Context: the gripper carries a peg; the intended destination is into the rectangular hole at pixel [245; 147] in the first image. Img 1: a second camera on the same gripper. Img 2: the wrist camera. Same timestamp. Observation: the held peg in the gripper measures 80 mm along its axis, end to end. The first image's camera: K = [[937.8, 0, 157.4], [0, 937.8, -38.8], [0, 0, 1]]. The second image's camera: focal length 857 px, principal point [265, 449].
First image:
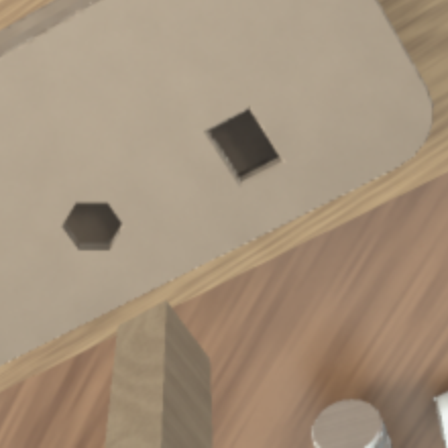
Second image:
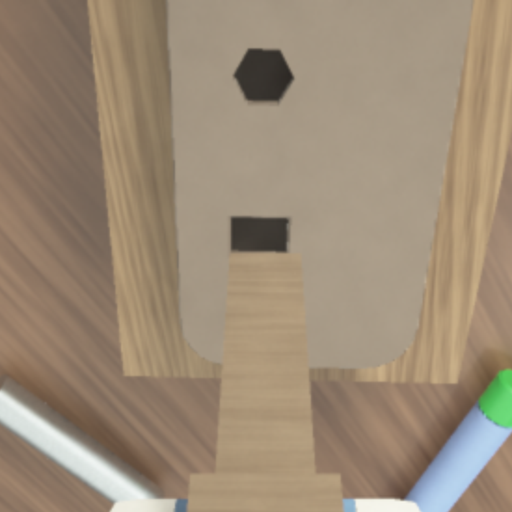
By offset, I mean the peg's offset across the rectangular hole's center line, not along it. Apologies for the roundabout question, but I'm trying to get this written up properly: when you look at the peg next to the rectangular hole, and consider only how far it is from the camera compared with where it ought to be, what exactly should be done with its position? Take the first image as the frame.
Move it closer to the camera

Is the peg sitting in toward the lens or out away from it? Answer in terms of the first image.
out

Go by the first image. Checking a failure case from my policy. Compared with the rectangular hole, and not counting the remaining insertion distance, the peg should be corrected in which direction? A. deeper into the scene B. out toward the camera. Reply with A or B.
B

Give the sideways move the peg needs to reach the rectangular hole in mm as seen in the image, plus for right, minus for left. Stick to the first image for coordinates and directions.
+13.8 mm

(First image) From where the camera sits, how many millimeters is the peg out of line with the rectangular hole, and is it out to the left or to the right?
13.8 mm, to the left
